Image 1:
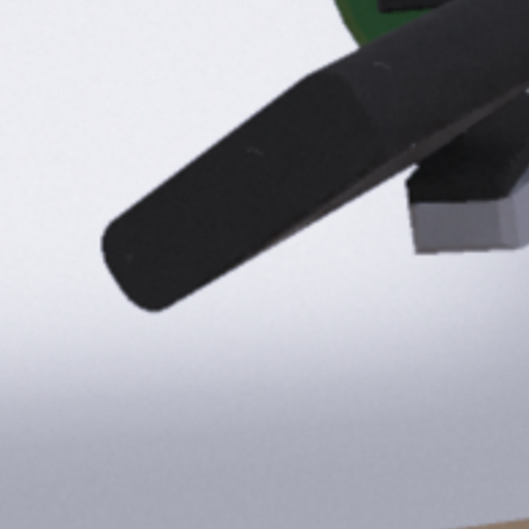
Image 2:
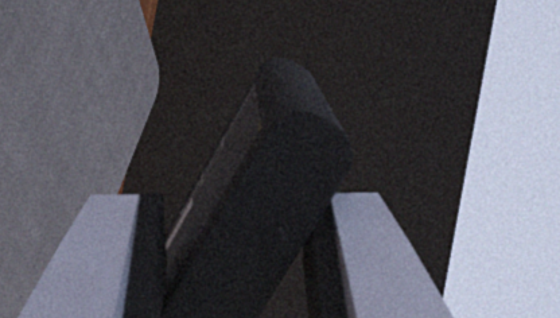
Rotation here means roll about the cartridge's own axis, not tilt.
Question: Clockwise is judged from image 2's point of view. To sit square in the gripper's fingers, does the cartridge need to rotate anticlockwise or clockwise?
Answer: anticlockwise
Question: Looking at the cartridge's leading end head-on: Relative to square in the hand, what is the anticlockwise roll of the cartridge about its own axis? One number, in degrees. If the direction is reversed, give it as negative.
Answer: 30
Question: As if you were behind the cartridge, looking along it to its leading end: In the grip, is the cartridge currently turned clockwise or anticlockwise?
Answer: clockwise
